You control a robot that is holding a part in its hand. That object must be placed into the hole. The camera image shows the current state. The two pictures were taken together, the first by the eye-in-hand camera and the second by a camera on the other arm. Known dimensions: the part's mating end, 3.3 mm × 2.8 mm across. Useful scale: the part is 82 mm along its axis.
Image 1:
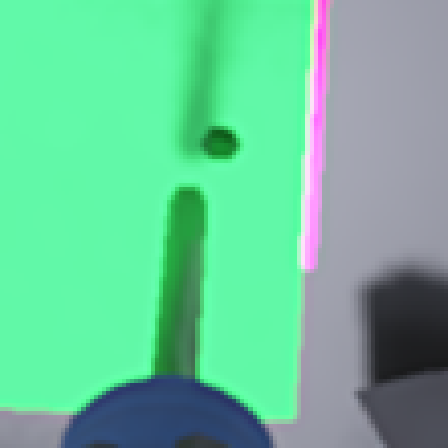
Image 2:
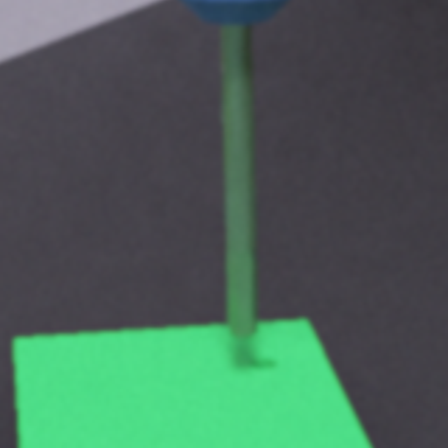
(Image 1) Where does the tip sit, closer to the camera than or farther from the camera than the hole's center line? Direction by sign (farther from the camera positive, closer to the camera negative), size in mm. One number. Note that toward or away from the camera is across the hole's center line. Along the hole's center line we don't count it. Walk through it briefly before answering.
Image 1: tip at (188, 200), hole at (221, 144)
Image 2: tip at (243, 334), hole at (263, 364)
Let g be the gap along the axis, d the offset away from image 1's camera, and s the offset to the right in image 1
s ≈ -2.4 mm
In image 1 it looks 4.6 mm out along the axis: 0.42 g + 0.91 d + 0.02 s = 4.6
In image 2 it looks 3.4 mm out along the axis: 0.93 g - 0.36 d + 0.04 s = 3.4
Solving: g = 4.9 mm, d = 2.9 mm
Answer: 2.9
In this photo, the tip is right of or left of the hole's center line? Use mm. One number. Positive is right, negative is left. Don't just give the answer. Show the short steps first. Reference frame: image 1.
Tip at (188, 200), hole at (221, 144)
Gap along the axis ≈ 4.8 mm
Pushed straight in, it lands at (190, 174)
Its miss has a component of 29.4 px left
Scale that way ≈ 12.13 px/mm
Offset = 29.4 / 12.13 = 2.4 mm
Answer: -2.4
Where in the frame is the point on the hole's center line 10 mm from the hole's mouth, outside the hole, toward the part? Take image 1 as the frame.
(219, 198)
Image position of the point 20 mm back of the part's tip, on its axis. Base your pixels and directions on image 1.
(178, 323)
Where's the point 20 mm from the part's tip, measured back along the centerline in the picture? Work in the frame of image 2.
(239, 157)
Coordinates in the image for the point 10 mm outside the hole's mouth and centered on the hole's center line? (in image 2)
(261, 280)
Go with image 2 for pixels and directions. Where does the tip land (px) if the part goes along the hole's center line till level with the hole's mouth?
(244, 374)
